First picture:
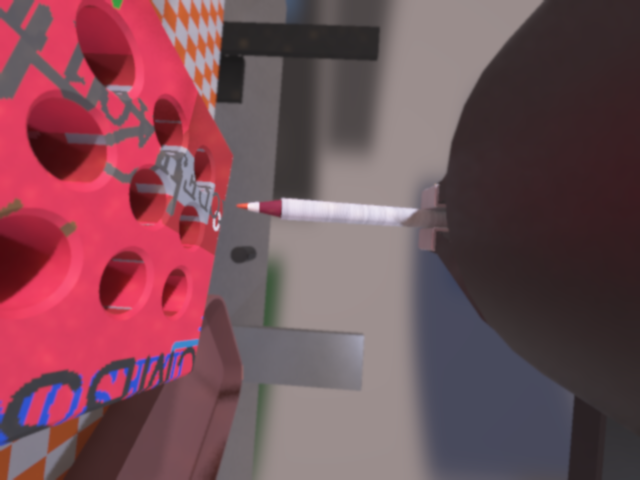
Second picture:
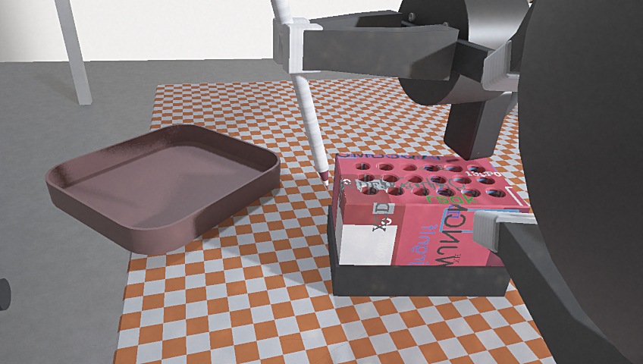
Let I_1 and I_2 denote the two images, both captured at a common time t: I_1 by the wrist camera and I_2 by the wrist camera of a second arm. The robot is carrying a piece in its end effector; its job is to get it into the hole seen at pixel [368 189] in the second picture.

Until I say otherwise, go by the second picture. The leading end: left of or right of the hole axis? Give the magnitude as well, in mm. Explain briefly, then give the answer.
Leading end at [327, 189], hole at [368, 189]
Gap along the axis ≈ 0.3 mm
Pushed straight in, it lands at [327, 189]
Its miss has a component of 40.7 px left
Scale that way ≈ 1.53 px/mm
Offset = 40.7 / 1.53 = 26.6 mm
Final answer: Left, 26.6 mm
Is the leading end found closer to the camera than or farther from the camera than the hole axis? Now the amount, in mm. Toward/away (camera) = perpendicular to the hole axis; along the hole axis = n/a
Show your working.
The second picture: leading end at [327, 189], hole at [368, 189]
The first picture: leading end at [236, 205], hole at [205, 170]
Let g be the gap along the axis, d the offset away from the second picture's camera, and s the offset to the right in the second picture
s ≈ -26.5 mm
In the second picture it looks -3.2 mm out along the axis: 0.87 g + 0.5 d + 0.03 s = -3.2
In the first picture it looks 10.4 mm out along the axis: 0.91 g - 0.27 d - 0.33 s = 10.4
Solving: g = 0.3 mm, d = -5.3 mm
Final answer: Closer, 5.3 mm
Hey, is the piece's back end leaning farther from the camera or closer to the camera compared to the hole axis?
Closer
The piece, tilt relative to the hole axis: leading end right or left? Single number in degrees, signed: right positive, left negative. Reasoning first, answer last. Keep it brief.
Leading end at [327, 189]
50 mm back along its center line: [310, 122]
If it were straight, that would be at [333, 116]
The difference has a component of 21.1 px left
At about 1.7 px/mm, that's 21.1 / 1.7 = 12.4 mm
Its back end leans asin(12.4 / 50) = 14° that way, so its leading end points right
Final answer: +14
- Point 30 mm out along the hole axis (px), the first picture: [310, 175]
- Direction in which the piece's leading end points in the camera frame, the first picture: [-0.97, -0.04, -0.26]
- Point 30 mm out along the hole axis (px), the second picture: [374, 148]
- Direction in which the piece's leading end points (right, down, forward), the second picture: [0.21, 0.79, 0.58]
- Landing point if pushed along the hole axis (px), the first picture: [236, 205]
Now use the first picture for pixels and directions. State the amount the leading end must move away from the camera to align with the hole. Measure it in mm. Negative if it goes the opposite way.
-24.8
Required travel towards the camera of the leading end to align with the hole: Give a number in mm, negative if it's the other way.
+24.8
